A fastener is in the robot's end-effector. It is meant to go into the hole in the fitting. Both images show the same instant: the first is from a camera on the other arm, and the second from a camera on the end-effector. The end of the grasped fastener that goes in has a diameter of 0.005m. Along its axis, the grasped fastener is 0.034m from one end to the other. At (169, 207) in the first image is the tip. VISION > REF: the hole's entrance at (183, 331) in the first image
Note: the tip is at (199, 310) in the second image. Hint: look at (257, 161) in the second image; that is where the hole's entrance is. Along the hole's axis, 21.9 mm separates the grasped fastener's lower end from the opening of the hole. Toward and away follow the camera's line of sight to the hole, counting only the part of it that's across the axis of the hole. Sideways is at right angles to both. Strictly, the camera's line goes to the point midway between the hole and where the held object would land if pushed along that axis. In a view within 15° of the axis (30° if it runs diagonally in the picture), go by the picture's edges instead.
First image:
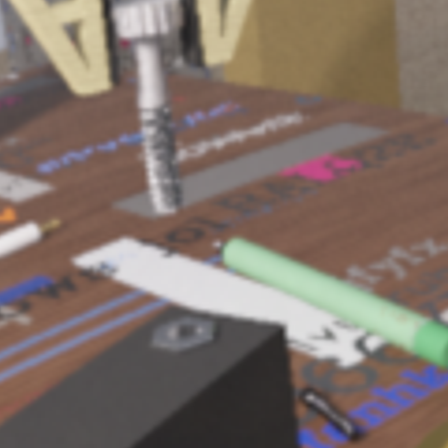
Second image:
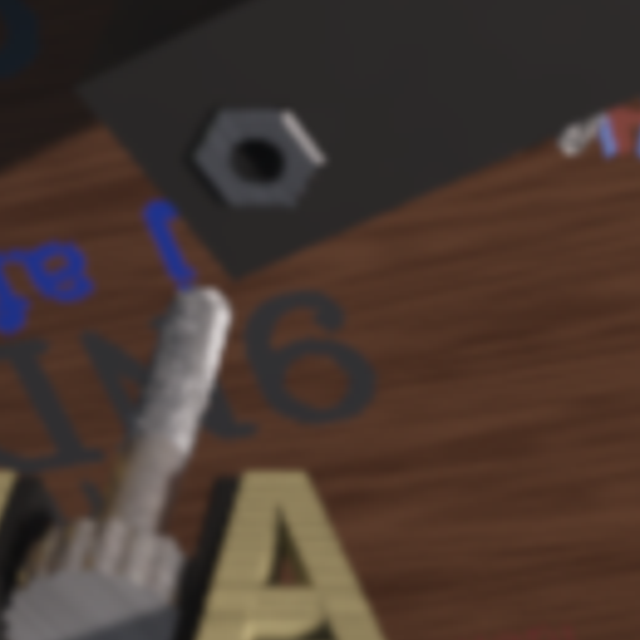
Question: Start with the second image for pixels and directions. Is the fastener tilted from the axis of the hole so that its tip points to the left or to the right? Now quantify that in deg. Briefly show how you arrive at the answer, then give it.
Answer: Tip at (199, 310)
30 mm back along its center line: (110, 591)
If it were straight, that would be at (110, 591)
The difference has a component of 0.0 px to the right
At about 15.33 px/mm, that's 0.0 / 15.33 = 0.0 mm
Its back end leans asin(0.0 / 30) = 0° that way
So: 0°
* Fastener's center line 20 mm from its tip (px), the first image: (152, 86)
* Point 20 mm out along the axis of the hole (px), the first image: (165, 220)
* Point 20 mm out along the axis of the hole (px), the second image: (215, 296)
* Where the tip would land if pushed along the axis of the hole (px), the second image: (246, 162)
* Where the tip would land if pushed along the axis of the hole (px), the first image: (188, 329)
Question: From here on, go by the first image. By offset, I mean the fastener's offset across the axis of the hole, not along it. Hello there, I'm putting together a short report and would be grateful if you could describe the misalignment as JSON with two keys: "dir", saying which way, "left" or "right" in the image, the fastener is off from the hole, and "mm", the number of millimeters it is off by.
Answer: {"dir": "right", "mm": 0.9}
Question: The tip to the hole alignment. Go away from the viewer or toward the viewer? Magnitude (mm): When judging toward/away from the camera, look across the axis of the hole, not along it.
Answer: 0.4 mm toward
